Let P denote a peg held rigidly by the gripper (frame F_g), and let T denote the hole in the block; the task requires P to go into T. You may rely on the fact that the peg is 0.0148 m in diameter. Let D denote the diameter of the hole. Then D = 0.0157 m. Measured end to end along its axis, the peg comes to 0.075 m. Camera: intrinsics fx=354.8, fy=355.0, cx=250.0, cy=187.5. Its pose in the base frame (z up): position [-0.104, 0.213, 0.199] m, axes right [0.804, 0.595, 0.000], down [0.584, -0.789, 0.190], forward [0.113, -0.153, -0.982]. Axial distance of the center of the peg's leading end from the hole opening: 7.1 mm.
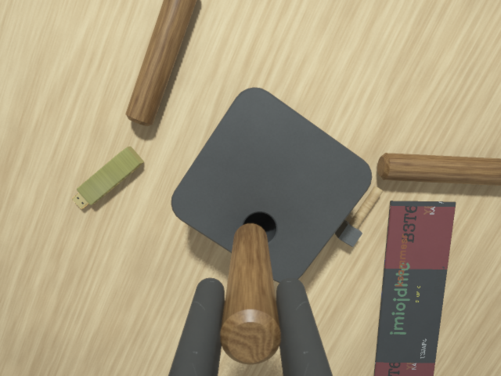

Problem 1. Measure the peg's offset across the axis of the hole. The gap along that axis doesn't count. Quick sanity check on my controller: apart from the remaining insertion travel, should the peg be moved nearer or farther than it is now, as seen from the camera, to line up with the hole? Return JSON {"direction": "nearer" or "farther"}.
{"direction": "nearer"}
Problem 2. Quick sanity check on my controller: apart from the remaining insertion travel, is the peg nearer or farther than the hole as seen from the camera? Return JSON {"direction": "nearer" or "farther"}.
{"direction": "farther"}
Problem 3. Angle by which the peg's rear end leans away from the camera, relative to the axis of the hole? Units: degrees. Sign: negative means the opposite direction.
0
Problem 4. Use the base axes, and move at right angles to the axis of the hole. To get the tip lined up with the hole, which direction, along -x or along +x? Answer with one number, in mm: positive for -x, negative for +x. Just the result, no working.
-2.2
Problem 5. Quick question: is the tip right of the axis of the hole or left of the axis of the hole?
Left
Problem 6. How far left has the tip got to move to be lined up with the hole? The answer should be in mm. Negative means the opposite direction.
-4.3
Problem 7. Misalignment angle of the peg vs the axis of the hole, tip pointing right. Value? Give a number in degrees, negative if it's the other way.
0
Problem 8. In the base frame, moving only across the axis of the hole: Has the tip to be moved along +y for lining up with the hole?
Yes
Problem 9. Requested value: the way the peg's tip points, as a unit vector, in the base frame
[0.00, 0.00, -1.00]
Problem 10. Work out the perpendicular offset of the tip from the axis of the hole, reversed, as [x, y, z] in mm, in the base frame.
[2.2, 4.0, 0.0]
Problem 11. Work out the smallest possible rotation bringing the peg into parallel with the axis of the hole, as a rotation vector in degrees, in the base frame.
[0, 0, 0]
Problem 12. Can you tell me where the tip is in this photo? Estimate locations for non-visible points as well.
[250, 238]
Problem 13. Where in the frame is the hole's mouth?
[259, 229]
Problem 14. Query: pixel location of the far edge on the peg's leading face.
[250, 249]
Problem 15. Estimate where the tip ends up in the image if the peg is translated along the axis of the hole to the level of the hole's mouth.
[250, 233]
